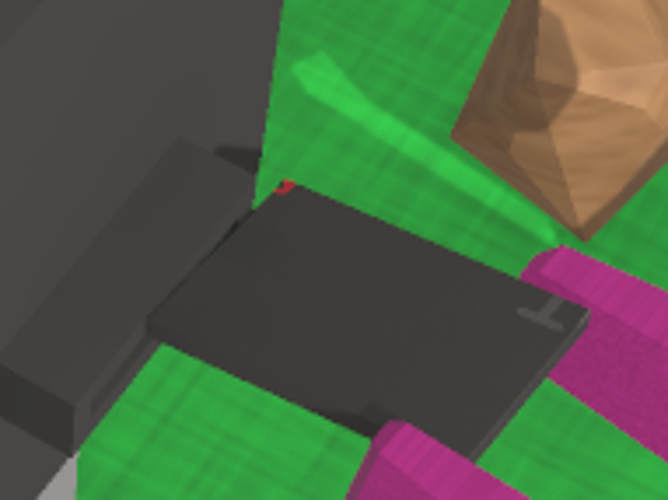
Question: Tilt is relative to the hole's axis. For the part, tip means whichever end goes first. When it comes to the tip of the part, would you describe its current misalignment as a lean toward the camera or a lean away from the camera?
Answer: Away

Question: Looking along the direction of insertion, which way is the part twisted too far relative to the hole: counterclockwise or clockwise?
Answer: clockwise

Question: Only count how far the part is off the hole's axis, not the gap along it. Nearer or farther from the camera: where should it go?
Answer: nearer

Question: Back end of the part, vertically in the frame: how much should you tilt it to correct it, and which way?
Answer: 4°, down

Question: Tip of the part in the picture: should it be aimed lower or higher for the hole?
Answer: higher

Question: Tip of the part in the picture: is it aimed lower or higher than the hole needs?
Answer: lower

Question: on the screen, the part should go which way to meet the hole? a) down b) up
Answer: a

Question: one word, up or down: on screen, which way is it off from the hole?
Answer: up

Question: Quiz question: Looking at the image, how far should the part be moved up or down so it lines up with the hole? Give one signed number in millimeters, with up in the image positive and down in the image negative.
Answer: -7 mm
